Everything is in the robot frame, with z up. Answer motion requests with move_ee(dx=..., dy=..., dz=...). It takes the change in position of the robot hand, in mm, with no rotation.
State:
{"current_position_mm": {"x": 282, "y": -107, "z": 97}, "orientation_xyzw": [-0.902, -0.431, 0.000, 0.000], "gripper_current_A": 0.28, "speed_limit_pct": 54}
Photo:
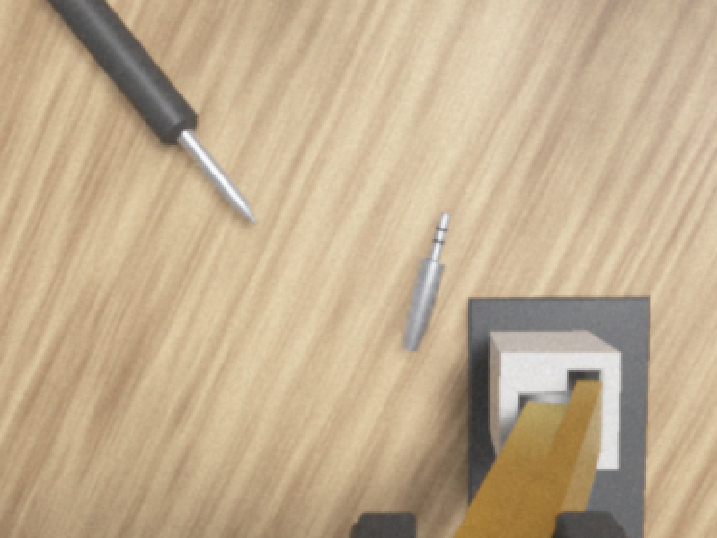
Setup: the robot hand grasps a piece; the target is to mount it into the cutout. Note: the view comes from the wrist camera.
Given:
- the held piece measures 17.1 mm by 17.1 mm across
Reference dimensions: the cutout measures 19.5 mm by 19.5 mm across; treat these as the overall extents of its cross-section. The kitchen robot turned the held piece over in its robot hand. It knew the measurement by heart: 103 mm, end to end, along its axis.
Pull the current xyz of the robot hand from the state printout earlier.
{"x": 282, "y": -107, "z": 97}
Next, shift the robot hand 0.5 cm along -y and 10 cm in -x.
move_ee(dx=-100, dy=-5, dz=0)
